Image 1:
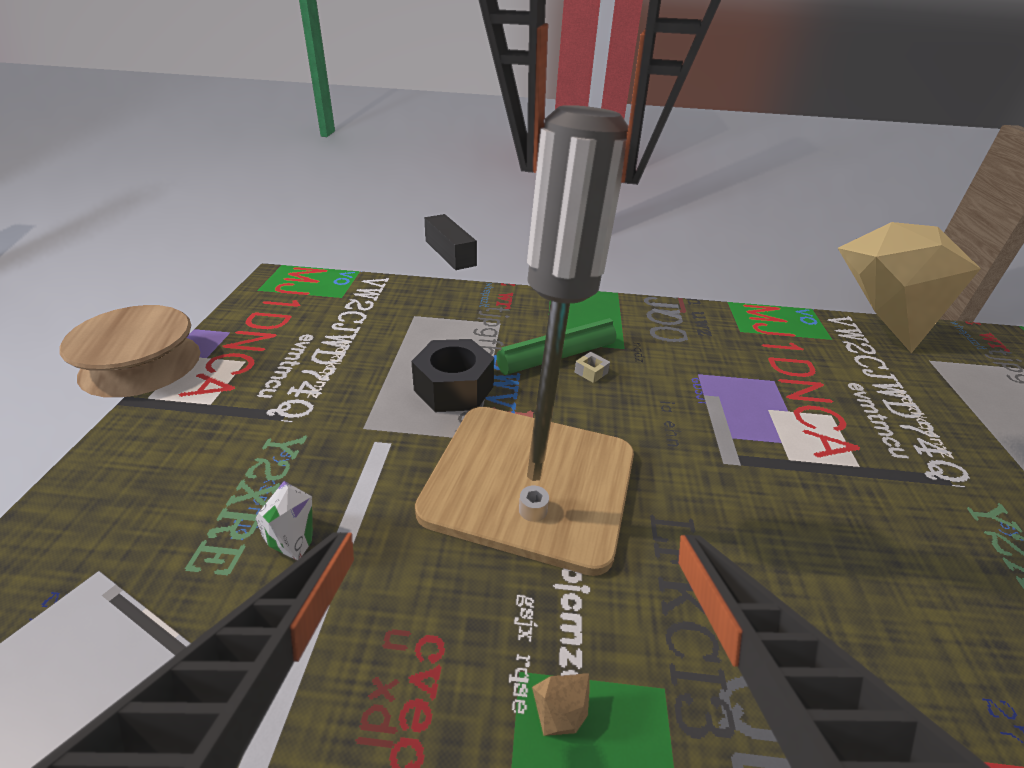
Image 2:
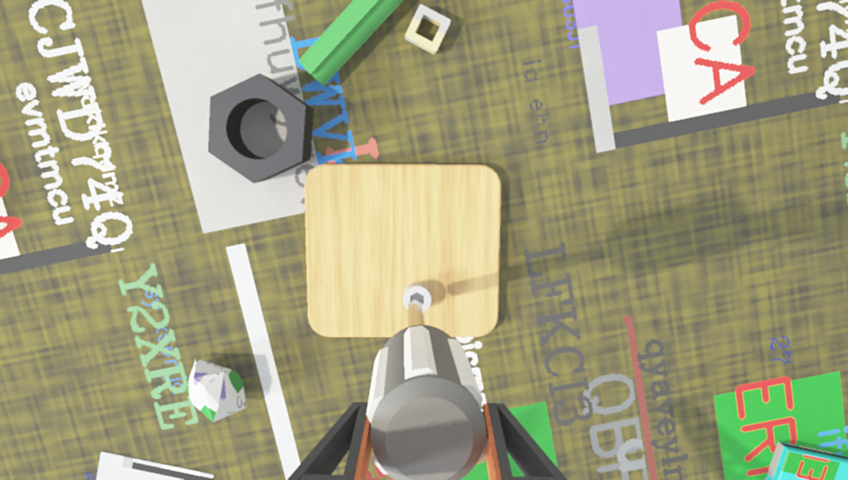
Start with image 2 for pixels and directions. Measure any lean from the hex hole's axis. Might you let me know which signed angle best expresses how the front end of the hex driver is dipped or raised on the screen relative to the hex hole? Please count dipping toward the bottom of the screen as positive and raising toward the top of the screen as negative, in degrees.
+4°

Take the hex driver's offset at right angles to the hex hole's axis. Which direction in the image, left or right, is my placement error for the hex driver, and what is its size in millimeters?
Left, 1 mm
